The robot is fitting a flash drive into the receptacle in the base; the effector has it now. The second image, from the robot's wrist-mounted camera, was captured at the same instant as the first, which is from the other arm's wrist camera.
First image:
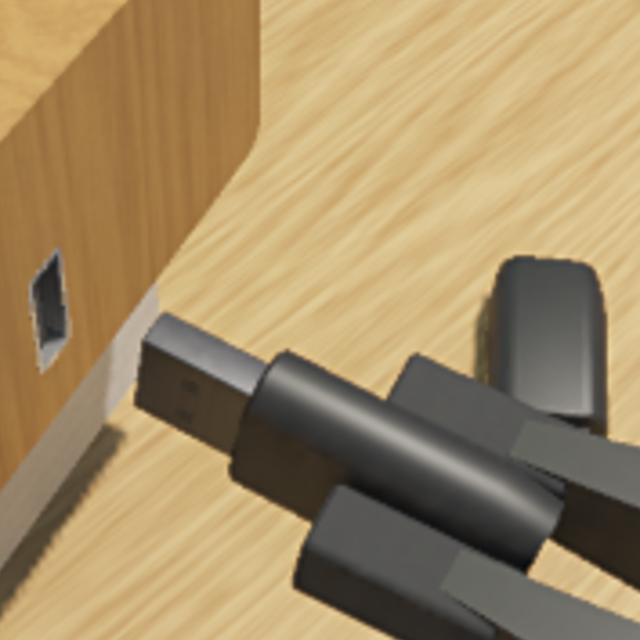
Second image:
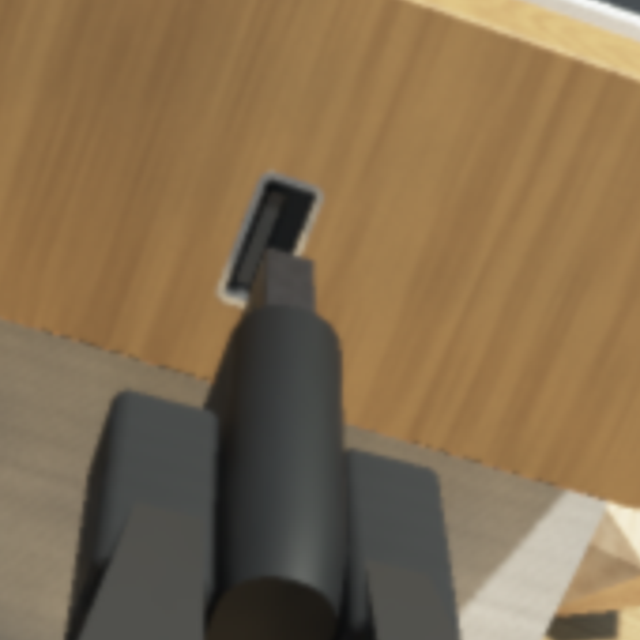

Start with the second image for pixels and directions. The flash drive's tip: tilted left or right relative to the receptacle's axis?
right
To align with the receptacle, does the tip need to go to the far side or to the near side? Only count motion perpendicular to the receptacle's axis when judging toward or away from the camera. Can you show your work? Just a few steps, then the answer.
The second image: tip at (270, 307), receptacle at (269, 244)
The first image: tip at (147, 358), receptacle at (49, 312)
Let g be the gap along the axis, d the offset away from the second image's camera, and s the offset to the right in the second image
s ≈ -0.7 mm
In the second image it looks 5.5 mm out along the axis: 0.39 g + 0.92 d + 0.01 s = 5.5
In the first image it looks 10.6 mm out along the axis: 0.91 g + 0.4 d + 0.07 s = 10.6
Solving: g = 11.1 mm, d = 1.3 mm
Answer: near side
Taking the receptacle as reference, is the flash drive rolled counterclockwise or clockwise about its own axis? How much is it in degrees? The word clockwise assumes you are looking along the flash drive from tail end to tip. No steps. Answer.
3 degrees counterclockwise
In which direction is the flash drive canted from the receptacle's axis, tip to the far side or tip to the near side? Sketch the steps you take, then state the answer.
Tip at (270, 307)
30 mm back along its center line: (262, 536)
If it were straight, that would be at (292, 480)
The difference has a component of 54.2 px to the far side
At about 11.98 px/mm, that's 54.2 / 11.98 = 4.5 mm
Its tail end leans asin(4.5 / 30) = 9° that way, so its tip points to the near side
Answer: near side
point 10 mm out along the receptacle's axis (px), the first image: (137, 344)
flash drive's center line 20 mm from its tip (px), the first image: (326, 452)
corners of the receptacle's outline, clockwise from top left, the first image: (57, 252), (67, 337), (42, 369), (30, 285)
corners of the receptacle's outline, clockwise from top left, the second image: (267, 177), (318, 193), (271, 309), (222, 294)
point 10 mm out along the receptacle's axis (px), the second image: (275, 287)
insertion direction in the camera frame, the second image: [-0.05, -0.35, 0.93]
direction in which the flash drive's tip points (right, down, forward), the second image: [0.02, -0.50, 0.87]
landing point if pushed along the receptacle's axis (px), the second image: (264, 258)
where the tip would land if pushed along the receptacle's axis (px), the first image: (51, 322)
